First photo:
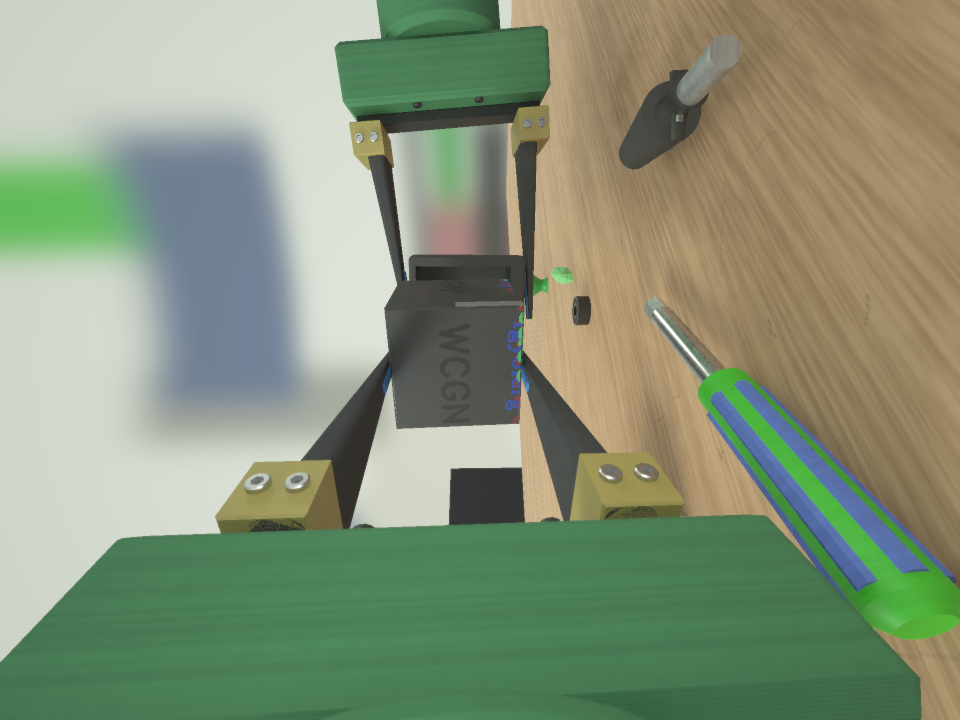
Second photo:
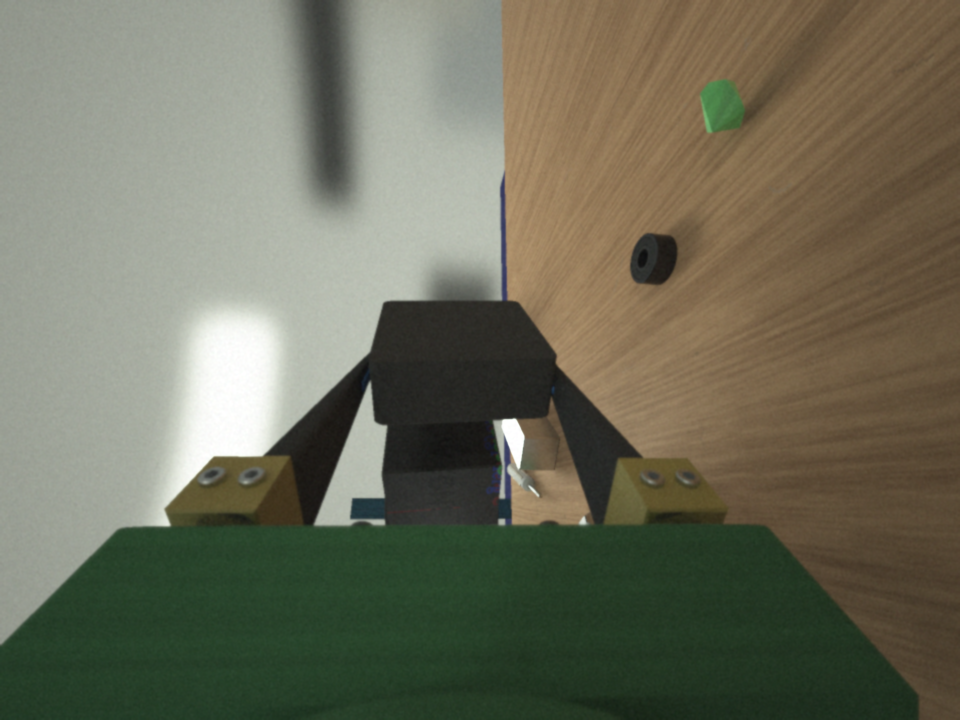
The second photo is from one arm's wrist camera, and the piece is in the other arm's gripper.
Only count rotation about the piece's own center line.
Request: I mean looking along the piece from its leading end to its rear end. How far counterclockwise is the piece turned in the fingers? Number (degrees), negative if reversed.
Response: -1
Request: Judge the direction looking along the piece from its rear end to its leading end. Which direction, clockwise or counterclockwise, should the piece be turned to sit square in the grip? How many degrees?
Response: clockwise, 1°
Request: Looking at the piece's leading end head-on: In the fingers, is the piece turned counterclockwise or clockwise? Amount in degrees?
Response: clockwise, 1°
